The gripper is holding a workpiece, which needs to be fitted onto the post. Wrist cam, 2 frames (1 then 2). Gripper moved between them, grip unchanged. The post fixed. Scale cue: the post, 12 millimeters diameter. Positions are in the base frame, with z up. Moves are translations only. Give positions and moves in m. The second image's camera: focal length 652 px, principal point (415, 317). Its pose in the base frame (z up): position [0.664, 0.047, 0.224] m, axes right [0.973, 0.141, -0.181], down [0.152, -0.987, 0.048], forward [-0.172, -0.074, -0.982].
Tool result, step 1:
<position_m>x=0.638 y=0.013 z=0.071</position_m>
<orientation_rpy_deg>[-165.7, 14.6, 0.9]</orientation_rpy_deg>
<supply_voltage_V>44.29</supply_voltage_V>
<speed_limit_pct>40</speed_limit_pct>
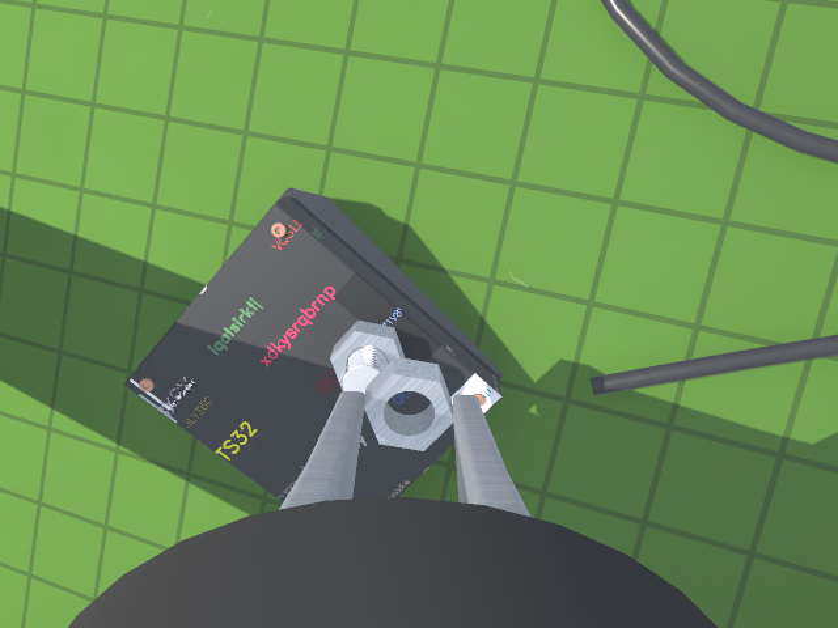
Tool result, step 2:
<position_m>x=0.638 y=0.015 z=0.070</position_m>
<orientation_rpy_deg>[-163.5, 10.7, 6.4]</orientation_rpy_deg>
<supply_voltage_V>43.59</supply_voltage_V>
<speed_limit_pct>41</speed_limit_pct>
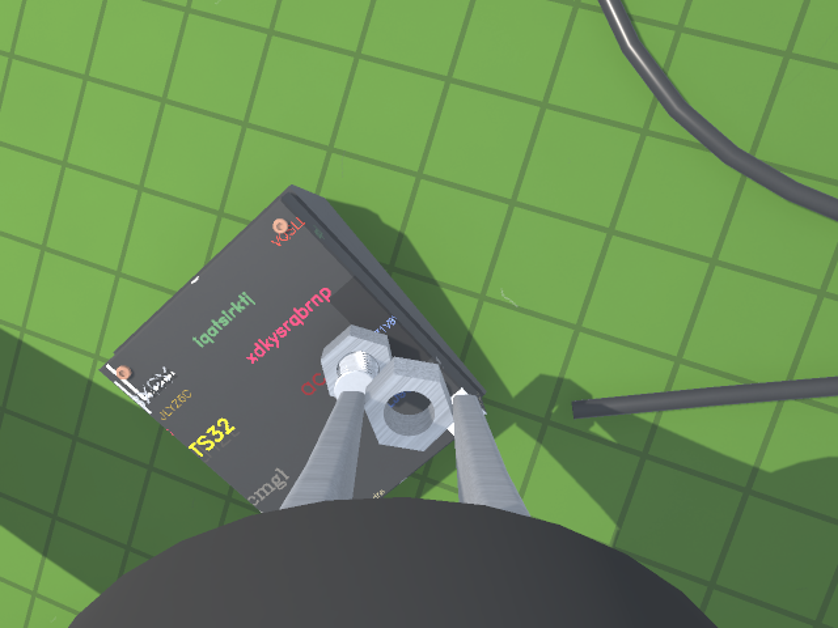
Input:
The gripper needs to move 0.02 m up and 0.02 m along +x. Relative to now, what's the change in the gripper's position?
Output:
x=0.020 y=0.000 z=0.020
